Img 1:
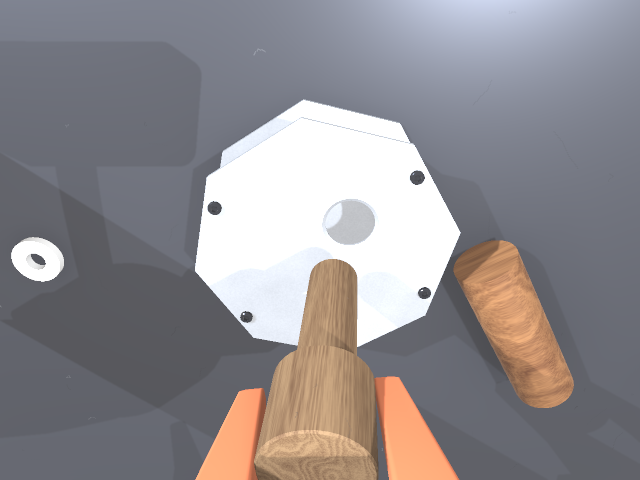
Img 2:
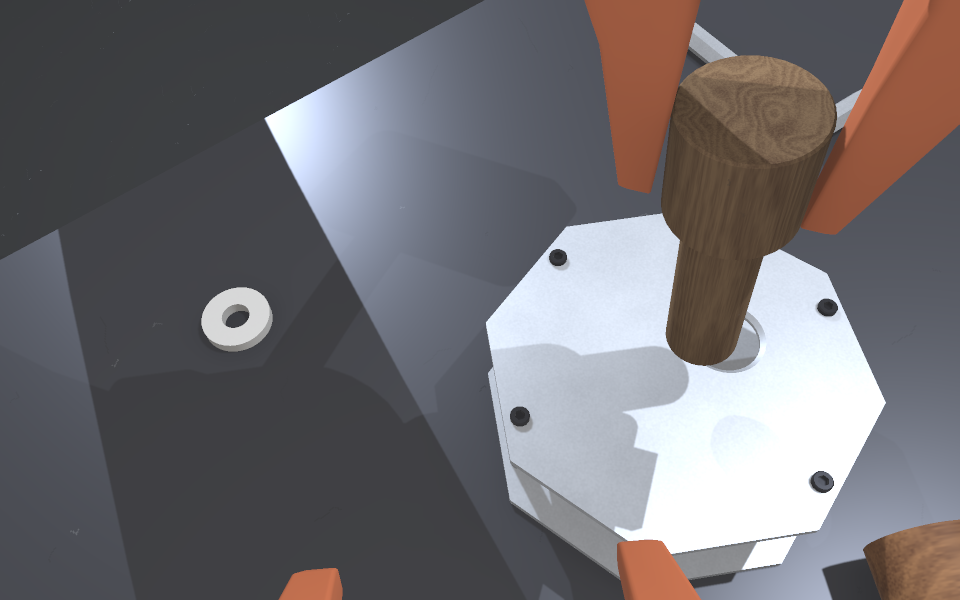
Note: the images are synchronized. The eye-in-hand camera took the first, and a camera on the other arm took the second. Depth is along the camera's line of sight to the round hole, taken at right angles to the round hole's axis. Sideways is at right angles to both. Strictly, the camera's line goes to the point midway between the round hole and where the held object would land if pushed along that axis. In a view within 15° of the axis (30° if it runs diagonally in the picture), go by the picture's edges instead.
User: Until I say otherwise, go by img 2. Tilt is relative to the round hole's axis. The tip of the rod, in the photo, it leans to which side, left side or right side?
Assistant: right
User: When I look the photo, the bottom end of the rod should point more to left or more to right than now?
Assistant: left
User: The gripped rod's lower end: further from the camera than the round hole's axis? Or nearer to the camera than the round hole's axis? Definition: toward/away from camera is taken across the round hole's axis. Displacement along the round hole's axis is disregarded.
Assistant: Nearer
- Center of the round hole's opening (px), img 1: [350, 224]
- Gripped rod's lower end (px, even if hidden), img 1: [333, 276]
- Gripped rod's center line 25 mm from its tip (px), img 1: [330, 318]
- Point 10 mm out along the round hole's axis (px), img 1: [352, 236]
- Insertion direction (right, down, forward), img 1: [-0.01, -0.47, 0.88]
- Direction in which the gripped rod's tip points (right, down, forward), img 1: [0.08, -0.48, 0.88]
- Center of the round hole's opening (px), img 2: [725, 337]
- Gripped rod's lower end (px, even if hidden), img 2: [700, 339]
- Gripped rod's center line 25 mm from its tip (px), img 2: [712, 284]
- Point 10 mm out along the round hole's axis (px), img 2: [733, 318]
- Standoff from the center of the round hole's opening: 16.4 mm
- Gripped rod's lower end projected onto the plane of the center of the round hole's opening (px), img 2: [688, 368]
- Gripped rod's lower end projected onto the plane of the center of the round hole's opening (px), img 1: [332, 254]
